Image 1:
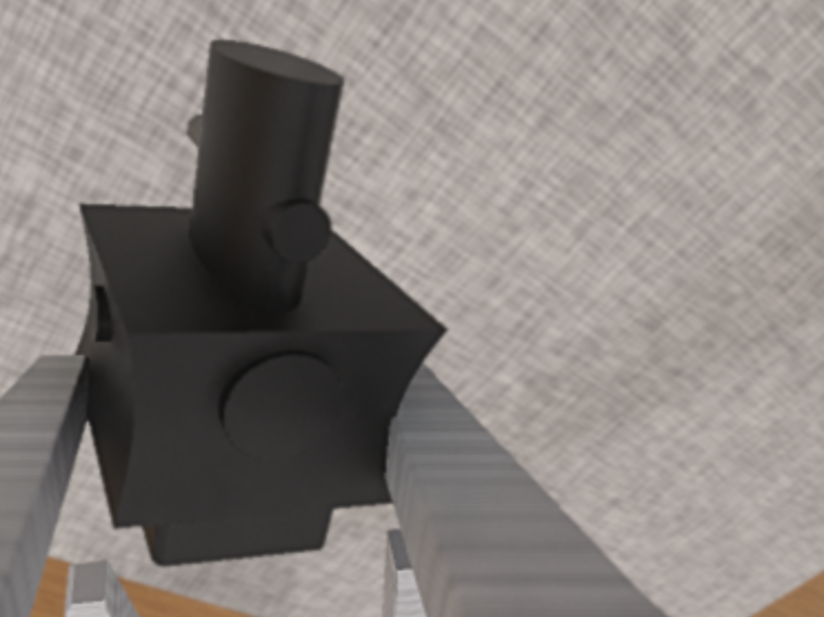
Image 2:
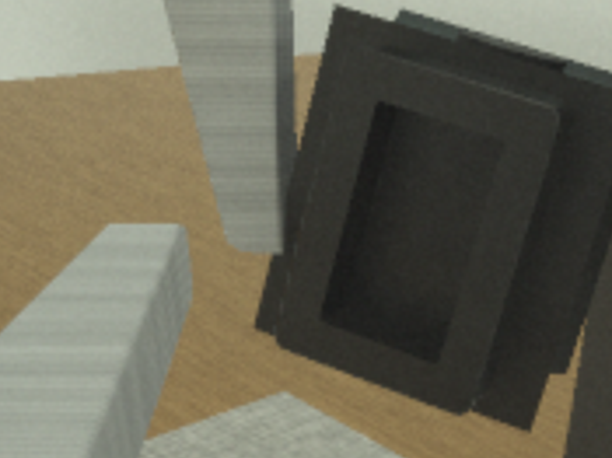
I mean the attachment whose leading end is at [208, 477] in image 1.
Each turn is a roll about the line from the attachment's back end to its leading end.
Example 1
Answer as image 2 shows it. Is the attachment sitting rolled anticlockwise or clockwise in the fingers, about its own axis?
clockwise
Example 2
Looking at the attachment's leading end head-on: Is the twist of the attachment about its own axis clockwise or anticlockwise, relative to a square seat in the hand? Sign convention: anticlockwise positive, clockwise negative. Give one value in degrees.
-17
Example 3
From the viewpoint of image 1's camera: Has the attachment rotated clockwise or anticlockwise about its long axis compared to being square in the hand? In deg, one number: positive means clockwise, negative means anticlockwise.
-17
